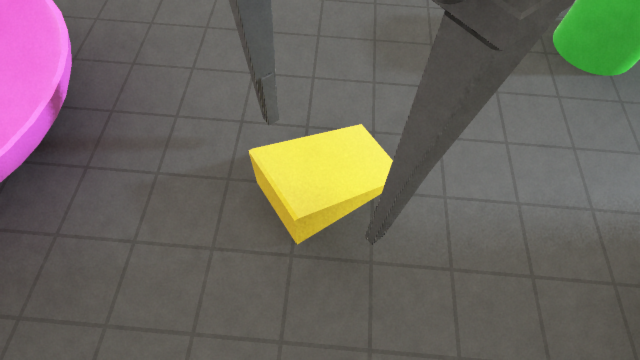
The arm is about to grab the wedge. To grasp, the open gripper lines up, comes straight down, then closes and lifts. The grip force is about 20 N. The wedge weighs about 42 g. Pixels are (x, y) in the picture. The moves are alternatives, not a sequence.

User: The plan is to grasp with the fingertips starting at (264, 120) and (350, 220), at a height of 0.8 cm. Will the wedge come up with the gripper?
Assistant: Yes

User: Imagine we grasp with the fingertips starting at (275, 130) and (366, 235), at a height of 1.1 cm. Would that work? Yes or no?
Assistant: Yes

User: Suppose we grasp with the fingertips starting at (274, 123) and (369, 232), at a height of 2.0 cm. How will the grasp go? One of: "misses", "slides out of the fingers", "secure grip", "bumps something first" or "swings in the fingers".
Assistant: secure grip

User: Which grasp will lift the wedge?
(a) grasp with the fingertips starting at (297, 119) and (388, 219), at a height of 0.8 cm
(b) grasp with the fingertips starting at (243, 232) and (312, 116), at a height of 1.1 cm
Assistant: (a)

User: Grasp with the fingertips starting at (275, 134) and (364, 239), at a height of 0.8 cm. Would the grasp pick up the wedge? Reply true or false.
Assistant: true

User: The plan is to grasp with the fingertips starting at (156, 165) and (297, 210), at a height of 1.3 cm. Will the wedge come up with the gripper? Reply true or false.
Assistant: false

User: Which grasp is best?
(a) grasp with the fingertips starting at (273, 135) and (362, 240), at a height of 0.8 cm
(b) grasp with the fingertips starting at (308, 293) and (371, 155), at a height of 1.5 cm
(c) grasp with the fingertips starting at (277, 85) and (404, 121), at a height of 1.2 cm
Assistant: (a)
